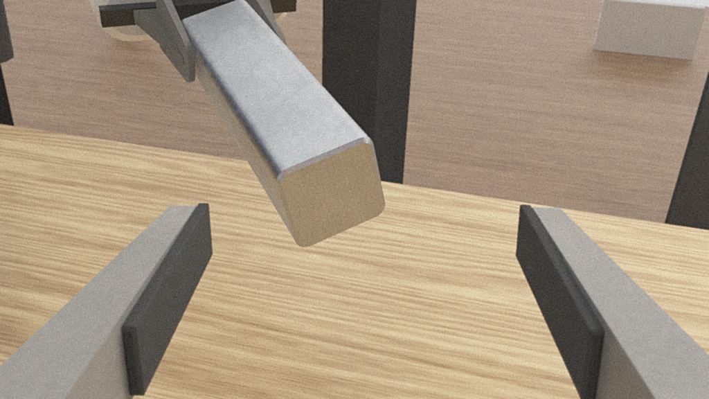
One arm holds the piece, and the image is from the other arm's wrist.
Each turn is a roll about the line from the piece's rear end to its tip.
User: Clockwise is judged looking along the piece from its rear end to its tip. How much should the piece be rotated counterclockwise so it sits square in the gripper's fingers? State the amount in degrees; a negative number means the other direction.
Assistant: 15
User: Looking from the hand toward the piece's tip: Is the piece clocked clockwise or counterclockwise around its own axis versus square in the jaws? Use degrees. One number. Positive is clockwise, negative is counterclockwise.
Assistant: 15
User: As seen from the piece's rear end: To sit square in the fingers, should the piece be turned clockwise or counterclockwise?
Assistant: counterclockwise
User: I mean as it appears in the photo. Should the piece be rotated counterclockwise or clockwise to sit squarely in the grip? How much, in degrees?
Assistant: clockwise, 15°
